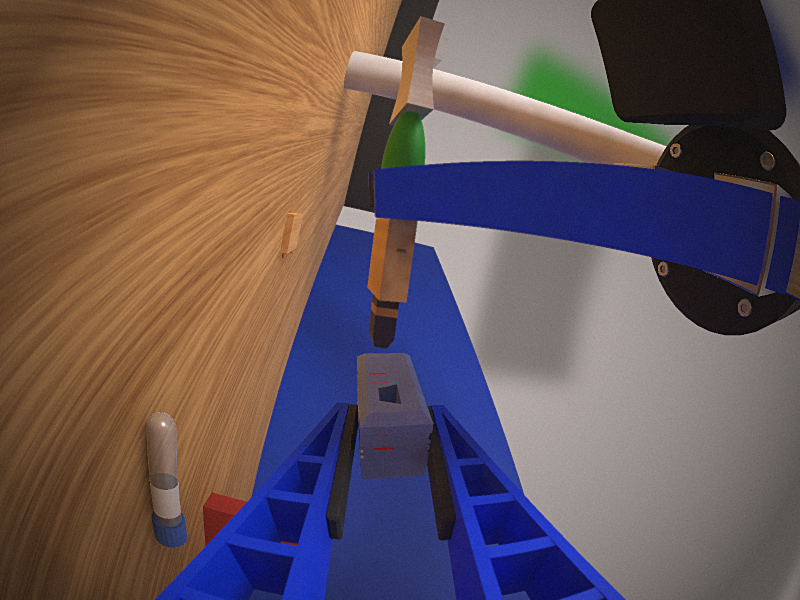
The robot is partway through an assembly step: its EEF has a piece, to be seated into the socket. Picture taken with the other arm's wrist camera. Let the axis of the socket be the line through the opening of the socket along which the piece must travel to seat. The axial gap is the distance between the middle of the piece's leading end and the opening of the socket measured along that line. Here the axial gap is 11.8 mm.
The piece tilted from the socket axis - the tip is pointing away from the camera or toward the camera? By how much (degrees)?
Toward, 7 deg
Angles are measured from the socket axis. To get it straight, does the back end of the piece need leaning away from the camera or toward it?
Toward the camera
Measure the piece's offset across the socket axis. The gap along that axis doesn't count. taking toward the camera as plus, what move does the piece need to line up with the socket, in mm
-3 mm
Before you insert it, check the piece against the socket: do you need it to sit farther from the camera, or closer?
Farther
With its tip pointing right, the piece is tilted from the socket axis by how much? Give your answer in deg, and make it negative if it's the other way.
-5
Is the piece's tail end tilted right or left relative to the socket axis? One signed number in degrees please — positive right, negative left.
5
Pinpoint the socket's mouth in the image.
[389, 394]
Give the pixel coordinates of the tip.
[378, 344]
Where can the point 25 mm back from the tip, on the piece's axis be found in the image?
[399, 187]
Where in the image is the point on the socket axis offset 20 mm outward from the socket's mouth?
[393, 291]
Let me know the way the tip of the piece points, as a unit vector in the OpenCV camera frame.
[-0.13, 0.97, 0.19]
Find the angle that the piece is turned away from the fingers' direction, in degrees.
80 deg
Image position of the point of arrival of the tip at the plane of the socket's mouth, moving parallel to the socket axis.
[377, 403]
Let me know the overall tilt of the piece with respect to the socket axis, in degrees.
9 deg
